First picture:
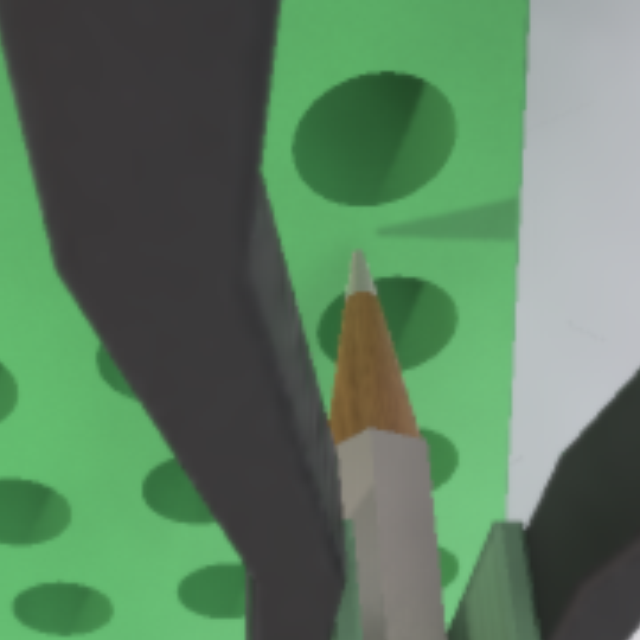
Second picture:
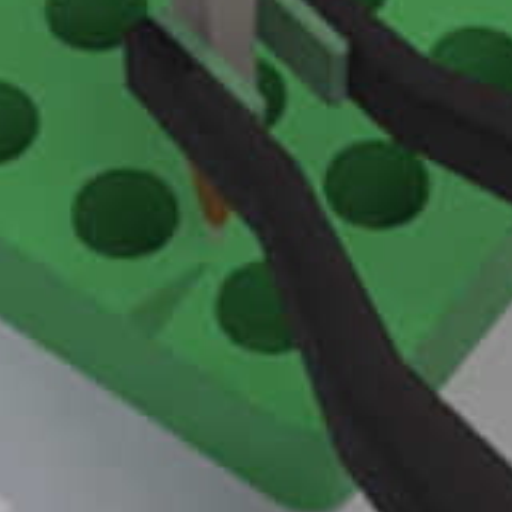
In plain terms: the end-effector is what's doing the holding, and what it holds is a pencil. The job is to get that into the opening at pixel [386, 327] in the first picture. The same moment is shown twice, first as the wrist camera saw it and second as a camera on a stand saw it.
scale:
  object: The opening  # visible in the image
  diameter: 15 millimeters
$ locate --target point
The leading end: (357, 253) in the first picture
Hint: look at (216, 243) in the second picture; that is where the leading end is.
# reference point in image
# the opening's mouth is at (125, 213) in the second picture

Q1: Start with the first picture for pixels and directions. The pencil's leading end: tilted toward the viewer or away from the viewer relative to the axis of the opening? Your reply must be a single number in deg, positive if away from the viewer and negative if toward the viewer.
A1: 0
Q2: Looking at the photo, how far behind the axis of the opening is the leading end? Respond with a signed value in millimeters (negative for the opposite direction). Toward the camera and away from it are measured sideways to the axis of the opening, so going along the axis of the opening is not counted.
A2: -14
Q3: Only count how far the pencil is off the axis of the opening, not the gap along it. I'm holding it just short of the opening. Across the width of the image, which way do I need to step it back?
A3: To the right.
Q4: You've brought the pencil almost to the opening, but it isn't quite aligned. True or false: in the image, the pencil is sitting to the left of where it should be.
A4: True
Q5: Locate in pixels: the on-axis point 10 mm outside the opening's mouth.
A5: (394, 400)
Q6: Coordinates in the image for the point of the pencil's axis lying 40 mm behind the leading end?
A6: (384, 599)
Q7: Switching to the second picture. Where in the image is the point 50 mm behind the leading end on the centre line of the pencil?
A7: (214, 15)
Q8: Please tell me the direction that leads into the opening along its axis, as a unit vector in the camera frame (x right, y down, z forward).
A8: [-0.04, 0.48, 0.88]
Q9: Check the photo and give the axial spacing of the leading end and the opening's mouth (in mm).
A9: 3 mm
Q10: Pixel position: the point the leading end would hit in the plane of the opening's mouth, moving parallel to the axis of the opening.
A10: (216, 253)
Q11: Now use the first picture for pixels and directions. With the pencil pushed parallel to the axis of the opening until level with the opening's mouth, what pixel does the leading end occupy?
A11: (356, 234)
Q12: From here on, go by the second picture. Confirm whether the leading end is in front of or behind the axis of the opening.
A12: In front
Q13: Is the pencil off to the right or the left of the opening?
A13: It's off to the right.
